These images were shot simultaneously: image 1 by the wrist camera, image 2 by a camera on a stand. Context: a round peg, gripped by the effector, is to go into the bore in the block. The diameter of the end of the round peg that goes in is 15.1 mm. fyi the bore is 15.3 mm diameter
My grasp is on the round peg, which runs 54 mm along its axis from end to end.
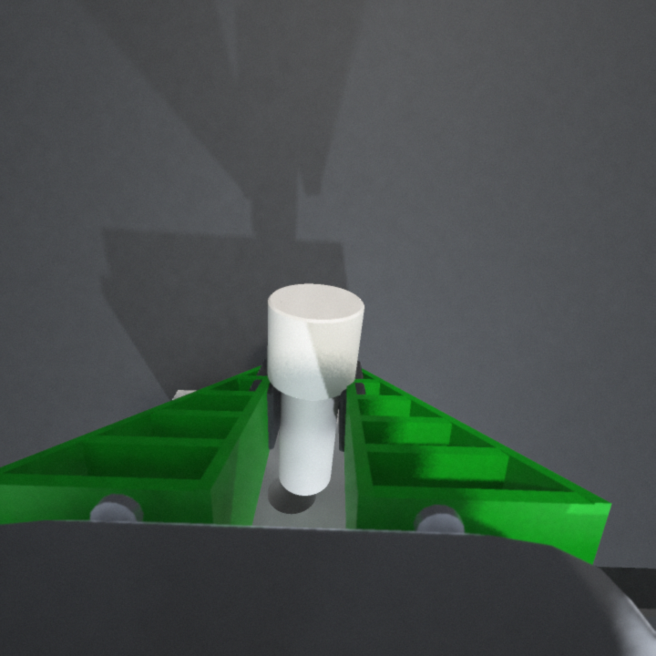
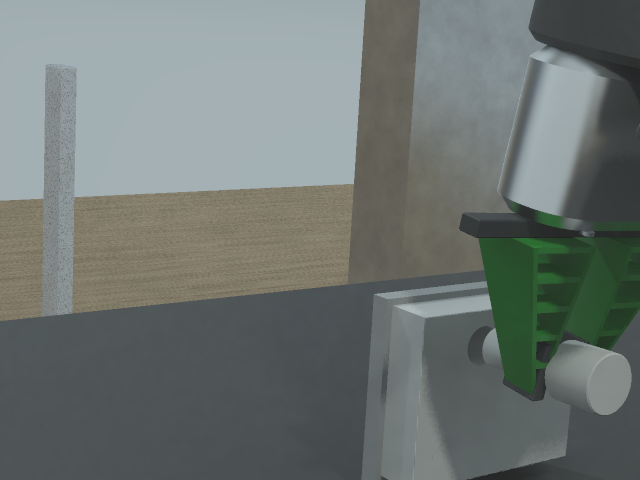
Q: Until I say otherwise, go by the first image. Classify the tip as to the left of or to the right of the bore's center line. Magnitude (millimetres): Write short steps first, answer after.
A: Tip at (304, 473), bore at (292, 492)
Gap along the axis ≈ 11.5 mm
Pushed straight in, it lands at (303, 501)
Its miss has a component of 11.5 px to the right
Scale that way ≈ 3.27 px/mm
Offset = 11.5 / 3.27 = 3.5 mm
=> right, 3.5 mm

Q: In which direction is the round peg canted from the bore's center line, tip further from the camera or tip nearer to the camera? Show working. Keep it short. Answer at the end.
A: Tip at (304, 473)
50 mm back along its center line: (315, 316)
If it were straight, that would be at (313, 313)
The difference has a component of 2.8 px nearer to the camera
At about 1.7 px/mm, that's 2.8 / 1.7 = 1.6 mm
Its back end leans asin(1.6 / 50) = 2° that way, so its tip points further from the camera
=> further

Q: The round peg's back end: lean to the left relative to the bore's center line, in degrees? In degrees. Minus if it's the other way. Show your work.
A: Tip at (304, 473)
50 mm back along its center line: (315, 316)
If it were straight, that would be at (313, 313)
The difference has a component of 1.7 px to the right
At about 4.36 px/mm, that's 1.7 / 4.36 = 0.4 mm
Its back end leans asin(0.4 / 50) = 0° that way
=> 0

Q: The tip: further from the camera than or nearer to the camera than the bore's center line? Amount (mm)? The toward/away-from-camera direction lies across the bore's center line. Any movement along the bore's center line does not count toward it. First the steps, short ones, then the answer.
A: The first image: tip at (304, 473), bore at (292, 492)
The second image: tip at (497, 346), bore at (482, 345)
Let g be the gap along the axis, d the offset away from the first image's camera, and s the offset to the right in the first image
s ≈ 3.5 mm
In the first image it looks 5.0 mm out along the axis: 0.65 g + 0.76 d - 0.02 s = 5.0
In the second image it looks -1.6 mm across the axis (down is positive): 0.93 d + 0.36 s = -1.6
Solving: g = 11.4 mm, d = -3.1 mm
=> nearer, 3.1 mm
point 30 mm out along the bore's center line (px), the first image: (295, 414)
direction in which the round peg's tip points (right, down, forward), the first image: [-0.08, 0.89, 0.45]
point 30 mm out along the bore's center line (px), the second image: (540, 368)
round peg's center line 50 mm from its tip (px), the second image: (600, 381)
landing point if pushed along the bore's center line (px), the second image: (476, 338)
